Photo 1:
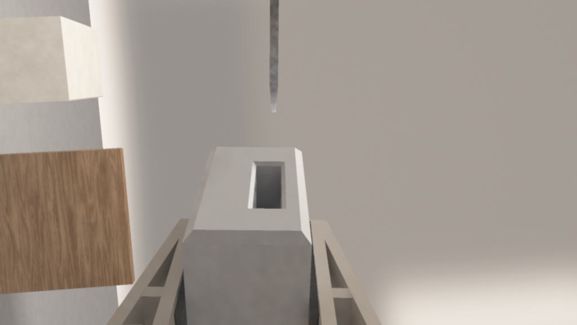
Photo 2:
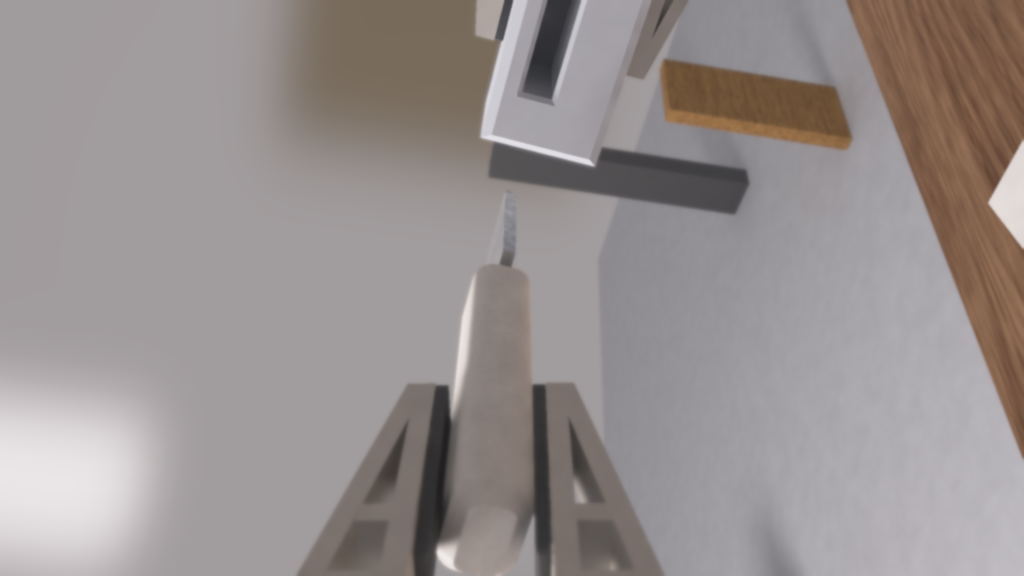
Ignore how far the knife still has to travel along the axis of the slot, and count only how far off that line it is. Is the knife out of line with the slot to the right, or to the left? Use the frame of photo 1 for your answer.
right
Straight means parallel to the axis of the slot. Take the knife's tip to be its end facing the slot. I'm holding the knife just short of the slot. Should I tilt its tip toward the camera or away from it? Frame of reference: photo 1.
Toward the camera.
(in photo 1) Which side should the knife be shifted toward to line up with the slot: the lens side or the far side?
the lens side
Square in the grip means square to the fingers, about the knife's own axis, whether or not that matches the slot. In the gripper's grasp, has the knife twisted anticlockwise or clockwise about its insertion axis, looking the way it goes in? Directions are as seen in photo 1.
Clockwise
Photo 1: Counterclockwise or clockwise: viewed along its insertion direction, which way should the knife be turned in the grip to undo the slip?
It should be turned counterclockwise in the grip.
